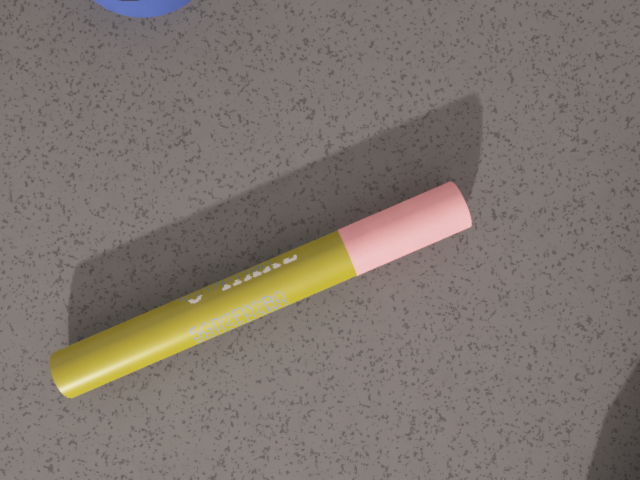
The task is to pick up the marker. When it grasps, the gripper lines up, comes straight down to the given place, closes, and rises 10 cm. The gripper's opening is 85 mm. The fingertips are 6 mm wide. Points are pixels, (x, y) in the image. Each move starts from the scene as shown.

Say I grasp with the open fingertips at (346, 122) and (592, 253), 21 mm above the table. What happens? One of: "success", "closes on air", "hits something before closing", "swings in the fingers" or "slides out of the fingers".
closes on air

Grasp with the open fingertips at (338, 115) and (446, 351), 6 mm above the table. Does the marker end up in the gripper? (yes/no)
yes

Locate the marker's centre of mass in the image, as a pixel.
(263, 289)

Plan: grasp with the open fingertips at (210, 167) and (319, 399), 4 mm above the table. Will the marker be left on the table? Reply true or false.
false

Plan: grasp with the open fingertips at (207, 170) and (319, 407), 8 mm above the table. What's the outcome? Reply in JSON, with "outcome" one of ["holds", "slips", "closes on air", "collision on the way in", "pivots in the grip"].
{"outcome": "holds"}

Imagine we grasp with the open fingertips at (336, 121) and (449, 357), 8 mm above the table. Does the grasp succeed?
Yes.

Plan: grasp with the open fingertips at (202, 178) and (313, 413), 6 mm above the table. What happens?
It's held firmly, and lifts cleanly.
